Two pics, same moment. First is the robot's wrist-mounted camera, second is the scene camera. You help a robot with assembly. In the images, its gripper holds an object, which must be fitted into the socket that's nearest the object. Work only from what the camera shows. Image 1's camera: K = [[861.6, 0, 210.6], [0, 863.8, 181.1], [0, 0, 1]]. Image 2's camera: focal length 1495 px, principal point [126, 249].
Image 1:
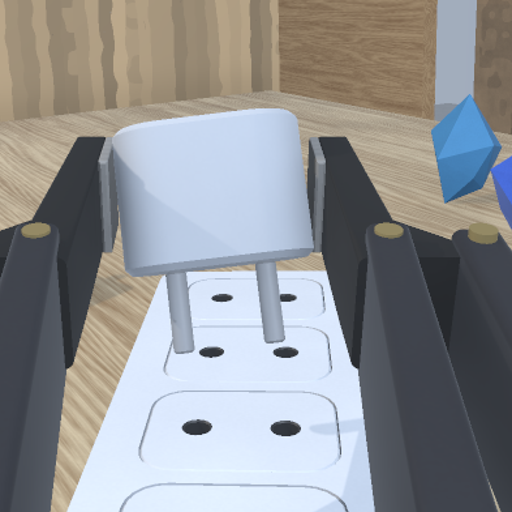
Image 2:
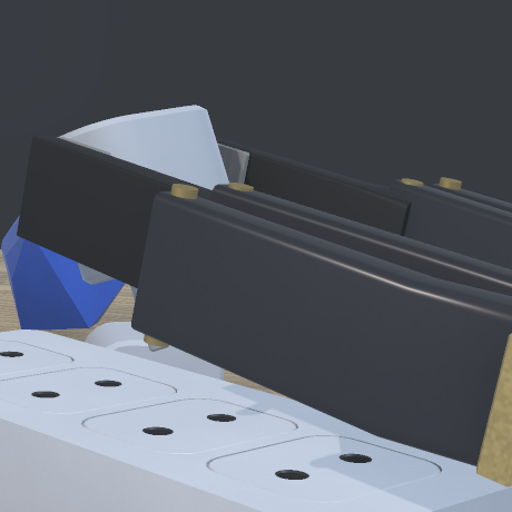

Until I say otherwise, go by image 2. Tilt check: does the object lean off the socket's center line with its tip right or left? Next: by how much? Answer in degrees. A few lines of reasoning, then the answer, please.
Tip at [190, 339]
30 mm back along its center line: [149, 203]
If it were straight, that would be at [196, 198]
The difference has a component of 47.4 px left
At about 4.77 px/mm, that's 47.4 / 4.77 = 9.9 mm
Its back end leans asin(9.9 / 30) = 19° that way, so its tip points right
Answer: 19° right

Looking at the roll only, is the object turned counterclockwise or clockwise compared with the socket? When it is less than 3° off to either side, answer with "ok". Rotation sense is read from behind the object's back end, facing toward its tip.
Counterclockwise

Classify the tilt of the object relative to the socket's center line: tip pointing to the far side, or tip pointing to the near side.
Near side

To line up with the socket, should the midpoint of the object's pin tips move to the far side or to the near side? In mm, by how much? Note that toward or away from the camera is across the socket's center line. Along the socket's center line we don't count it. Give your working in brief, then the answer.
Image 2: tip at [190, 339], socket at [190, 424]
Image 1: tip at [229, 347], socket at [241, 427]
Let g be the gap along the axis, d the offset away from image 2's camera, and s the offset to the right in image 2
s ≈ -0.8 mm
In image 2 it looks 17.7 mm out along the axis: 0.97 g + 0.26 d = 17.7
In image 1 it looks -1.8 mm across the axis (right is positive): 0.75 d + 0.66 s = -1.8
Solving: g = 18.7 mm, d = -1.7 mm
Answer: 1.7 mm to the far side
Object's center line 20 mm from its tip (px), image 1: [218, 252]
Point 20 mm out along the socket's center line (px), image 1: [238, 341]
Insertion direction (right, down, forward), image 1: [0.04, 0.97, 0.24]
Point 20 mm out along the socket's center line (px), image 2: [194, 332]
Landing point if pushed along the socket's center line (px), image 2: [186, 426]
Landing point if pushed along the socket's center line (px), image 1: [232, 429]

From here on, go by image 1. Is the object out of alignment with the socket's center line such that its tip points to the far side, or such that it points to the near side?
Near side

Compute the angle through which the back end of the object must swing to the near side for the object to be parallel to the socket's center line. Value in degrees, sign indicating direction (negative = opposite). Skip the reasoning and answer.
+21
